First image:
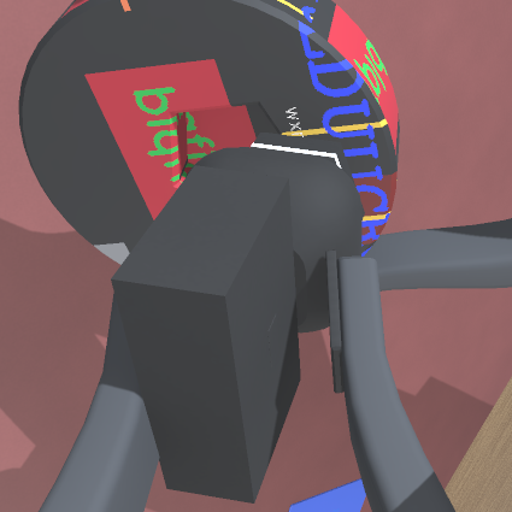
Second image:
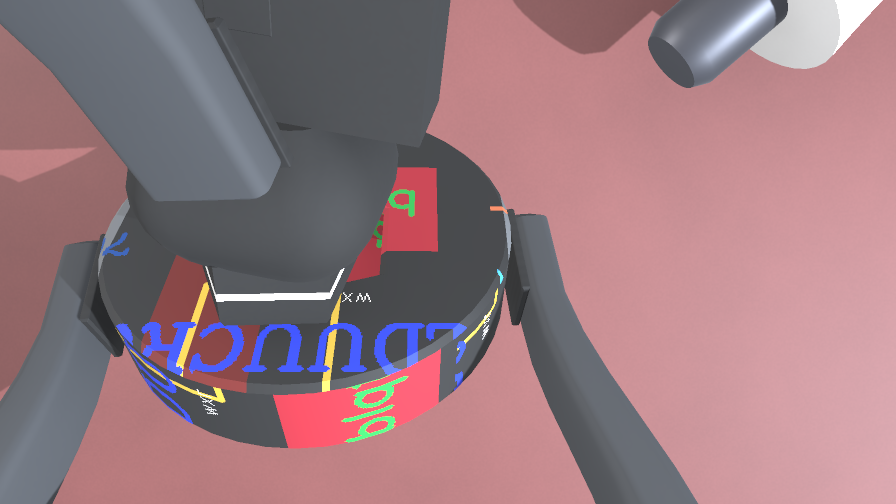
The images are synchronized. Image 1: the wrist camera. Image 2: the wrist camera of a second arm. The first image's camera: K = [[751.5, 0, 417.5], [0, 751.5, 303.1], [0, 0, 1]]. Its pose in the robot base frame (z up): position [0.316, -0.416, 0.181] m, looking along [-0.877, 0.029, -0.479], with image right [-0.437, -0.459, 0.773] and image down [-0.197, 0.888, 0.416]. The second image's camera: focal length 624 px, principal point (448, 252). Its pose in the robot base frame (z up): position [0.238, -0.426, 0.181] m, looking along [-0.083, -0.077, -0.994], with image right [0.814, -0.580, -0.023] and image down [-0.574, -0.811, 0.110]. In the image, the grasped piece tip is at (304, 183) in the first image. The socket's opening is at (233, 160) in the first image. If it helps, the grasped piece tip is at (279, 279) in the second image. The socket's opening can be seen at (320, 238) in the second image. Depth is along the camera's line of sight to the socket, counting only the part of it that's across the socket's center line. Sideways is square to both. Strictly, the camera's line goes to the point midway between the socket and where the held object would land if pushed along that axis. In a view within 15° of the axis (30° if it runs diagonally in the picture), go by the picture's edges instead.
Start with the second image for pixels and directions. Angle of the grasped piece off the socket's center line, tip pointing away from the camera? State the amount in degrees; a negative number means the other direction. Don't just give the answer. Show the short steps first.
Tip at (279, 279)
30 mm back along its center line: (268, 93)
If it were straight, that would be at (241, 107)
The difference has a component of 12.4 px away from the camera
At about 4.34 px/mm, that's 12.4 / 4.34 = 2.9 mm
Its back end leans asin(2.9 / 30) = 6° that way, so its tip points toward the camera
Final answer: -6
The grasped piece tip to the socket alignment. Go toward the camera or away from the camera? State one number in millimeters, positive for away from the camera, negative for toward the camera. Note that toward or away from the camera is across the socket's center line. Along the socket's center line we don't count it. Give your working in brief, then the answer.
The second image: tip at (279, 279), socket at (320, 238)
The first image: tip at (304, 183), socket at (233, 160)
Let g be the gap along the axis, d the offset away from the second image's camera, and s the offset to the right in the second image
s ≈ -7.4 mm
In the second image it looks -5.4 mm out along the axis: 0.73 g + 0.68 d + 0.03 s = -5.4
In the first image it looks 13.3 mm across the axis (right is positive): -0.68 d - 0.74 s = 13.3
Solving: g = 3.6 mm, d = -11.5 mm
Final answer: 11.5
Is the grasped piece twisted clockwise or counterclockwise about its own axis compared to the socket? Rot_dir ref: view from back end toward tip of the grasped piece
Clockwise
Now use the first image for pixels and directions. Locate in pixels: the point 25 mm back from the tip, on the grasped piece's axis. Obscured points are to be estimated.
(263, 264)
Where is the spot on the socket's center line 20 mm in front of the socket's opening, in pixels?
(210, 227)
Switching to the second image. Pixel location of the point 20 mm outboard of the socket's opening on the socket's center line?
(306, 140)
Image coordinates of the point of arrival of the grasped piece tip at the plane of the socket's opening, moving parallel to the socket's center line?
(283, 295)
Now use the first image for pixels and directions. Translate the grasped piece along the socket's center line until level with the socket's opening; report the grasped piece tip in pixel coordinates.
(306, 172)
